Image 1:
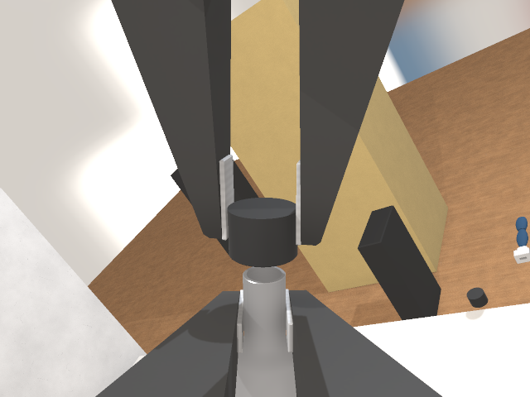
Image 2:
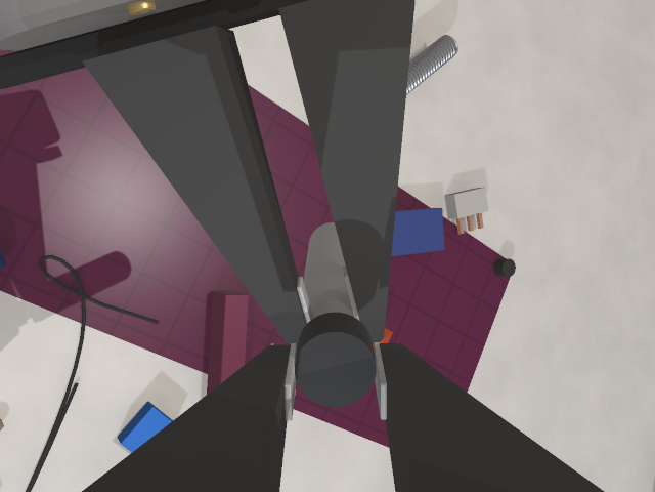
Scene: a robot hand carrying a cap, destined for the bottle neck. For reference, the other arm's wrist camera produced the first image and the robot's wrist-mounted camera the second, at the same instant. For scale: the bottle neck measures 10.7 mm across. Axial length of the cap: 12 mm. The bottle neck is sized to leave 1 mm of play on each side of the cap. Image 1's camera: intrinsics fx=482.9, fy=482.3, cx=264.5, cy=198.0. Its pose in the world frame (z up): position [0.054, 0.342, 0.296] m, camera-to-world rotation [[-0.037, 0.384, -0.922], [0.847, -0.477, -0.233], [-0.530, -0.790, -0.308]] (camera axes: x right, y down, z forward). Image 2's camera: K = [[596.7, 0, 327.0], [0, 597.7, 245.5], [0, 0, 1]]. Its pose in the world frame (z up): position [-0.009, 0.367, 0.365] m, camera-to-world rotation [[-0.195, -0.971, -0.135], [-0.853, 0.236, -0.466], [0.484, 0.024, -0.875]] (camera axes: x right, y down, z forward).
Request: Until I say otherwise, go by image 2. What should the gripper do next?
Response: It's lined up and straight, so slide it straight on.
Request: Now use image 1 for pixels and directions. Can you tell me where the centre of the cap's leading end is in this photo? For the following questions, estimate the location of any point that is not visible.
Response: (263, 253)
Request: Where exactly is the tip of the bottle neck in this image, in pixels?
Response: (264, 273)
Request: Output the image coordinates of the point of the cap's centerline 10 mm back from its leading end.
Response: (262, 214)
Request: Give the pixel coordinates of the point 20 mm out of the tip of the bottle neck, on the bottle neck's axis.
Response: (263, 196)
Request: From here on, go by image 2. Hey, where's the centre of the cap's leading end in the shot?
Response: (335, 346)
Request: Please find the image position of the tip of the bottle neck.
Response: (334, 336)
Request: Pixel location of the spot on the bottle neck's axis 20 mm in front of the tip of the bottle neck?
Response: (334, 375)
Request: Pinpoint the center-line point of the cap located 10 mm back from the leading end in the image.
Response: (335, 366)
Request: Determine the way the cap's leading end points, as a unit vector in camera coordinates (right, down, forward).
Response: [0.01, -0.24, 0.97]
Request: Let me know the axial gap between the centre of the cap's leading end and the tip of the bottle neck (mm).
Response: 5.3 mm
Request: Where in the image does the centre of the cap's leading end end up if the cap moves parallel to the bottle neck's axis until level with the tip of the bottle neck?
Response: (334, 337)
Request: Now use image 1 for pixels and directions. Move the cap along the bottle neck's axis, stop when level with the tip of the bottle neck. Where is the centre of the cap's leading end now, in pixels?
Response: (263, 273)
